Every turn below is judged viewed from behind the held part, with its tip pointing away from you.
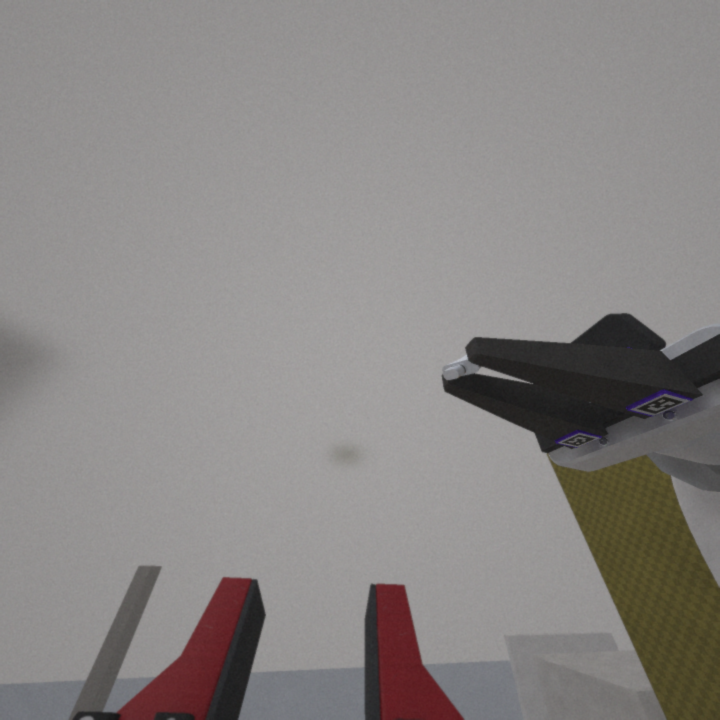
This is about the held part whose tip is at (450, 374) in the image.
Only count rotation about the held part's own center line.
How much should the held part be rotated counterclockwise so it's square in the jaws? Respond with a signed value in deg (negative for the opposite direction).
-28

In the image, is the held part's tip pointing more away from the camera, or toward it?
toward
